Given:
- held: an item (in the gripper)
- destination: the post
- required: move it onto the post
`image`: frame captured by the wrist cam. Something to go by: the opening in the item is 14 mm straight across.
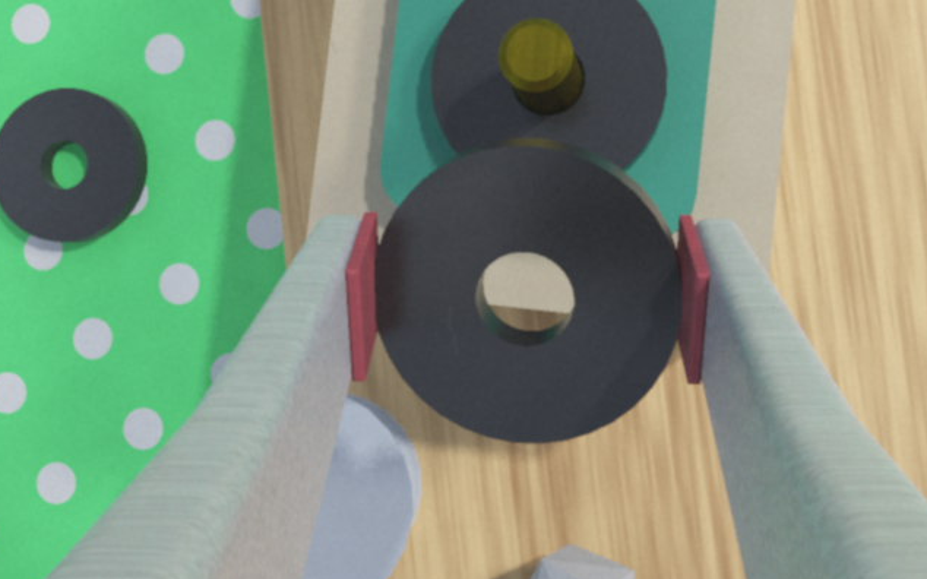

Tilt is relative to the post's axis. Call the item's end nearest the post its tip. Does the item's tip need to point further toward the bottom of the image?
Yes
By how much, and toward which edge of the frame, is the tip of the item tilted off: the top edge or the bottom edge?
18° toward the top edge
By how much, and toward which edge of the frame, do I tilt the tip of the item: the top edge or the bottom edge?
18° toward the bottom edge
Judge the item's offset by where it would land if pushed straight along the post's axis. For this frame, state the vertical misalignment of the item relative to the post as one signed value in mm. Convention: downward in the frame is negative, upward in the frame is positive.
-38.8 mm
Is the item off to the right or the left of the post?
It's off to the right.
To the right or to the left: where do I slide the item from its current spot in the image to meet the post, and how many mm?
To the left, 1.5 mm
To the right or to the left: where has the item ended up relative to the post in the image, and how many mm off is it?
To the right, 1.5 mm
